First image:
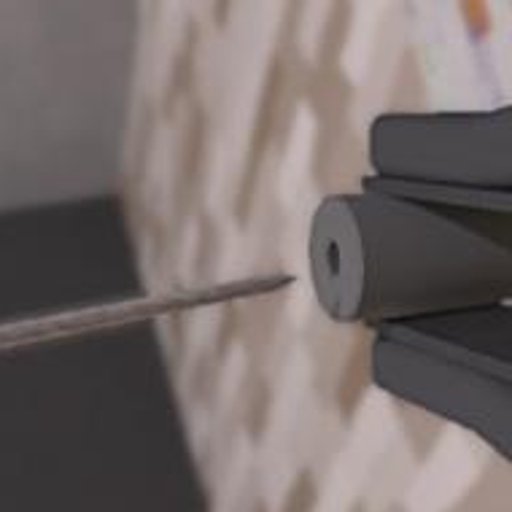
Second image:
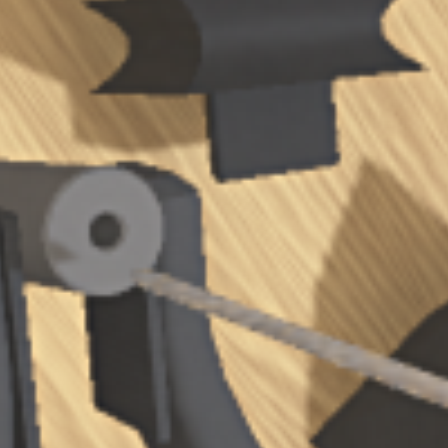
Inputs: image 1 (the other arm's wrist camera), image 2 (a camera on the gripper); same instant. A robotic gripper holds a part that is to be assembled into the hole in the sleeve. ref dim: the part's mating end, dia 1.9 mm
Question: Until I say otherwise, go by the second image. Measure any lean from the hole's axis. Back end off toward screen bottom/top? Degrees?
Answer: Toward screen bottom, 6°

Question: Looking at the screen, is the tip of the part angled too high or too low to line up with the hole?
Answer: Too high

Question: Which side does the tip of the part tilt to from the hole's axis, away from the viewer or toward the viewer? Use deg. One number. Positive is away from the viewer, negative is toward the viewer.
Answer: 2

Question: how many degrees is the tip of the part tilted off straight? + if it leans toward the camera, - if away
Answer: -2°
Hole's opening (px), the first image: (331, 258)
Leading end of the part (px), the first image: (299, 277)
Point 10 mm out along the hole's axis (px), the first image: (239, 267)
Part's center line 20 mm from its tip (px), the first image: (90, 319)
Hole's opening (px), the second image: (107, 231)
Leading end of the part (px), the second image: (130, 272)
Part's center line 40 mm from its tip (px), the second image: (358, 359)
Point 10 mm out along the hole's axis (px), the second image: (157, 237)
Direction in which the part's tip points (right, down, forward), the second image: [-0.66, -0.11, 0.74]
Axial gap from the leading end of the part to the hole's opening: 0.0051 m
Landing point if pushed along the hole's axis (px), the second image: (105, 268)
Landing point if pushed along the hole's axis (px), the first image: (346, 272)
